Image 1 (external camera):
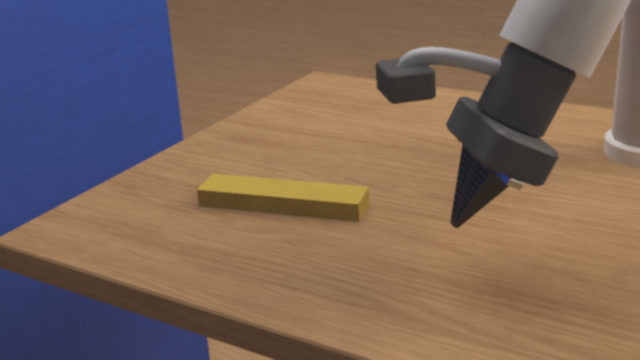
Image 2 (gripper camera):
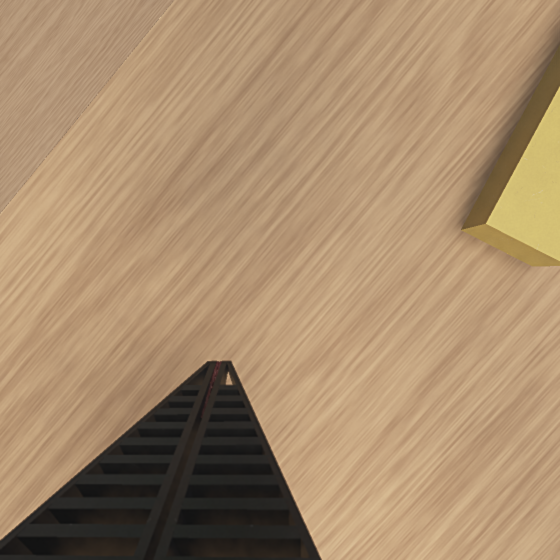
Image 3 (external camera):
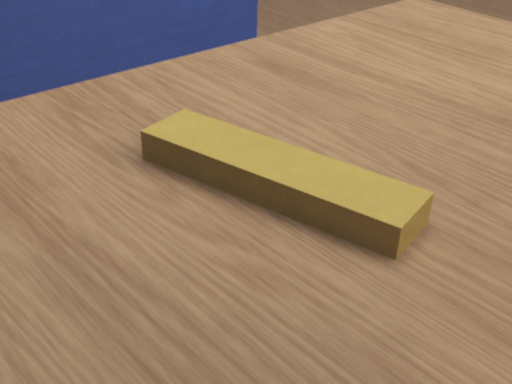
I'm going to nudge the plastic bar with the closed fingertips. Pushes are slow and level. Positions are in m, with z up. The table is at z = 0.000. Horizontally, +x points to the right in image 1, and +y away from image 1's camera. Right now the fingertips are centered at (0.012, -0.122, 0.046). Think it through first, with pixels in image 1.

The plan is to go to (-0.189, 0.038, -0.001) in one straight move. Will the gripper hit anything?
Path of the gripper's tip: (453, 225) to (236, 202)
Height above the table: 0.046 m to -0.001 m
After 0.181 m, a finger hits the plastic bar at (298, 198).
Answer: Yes.
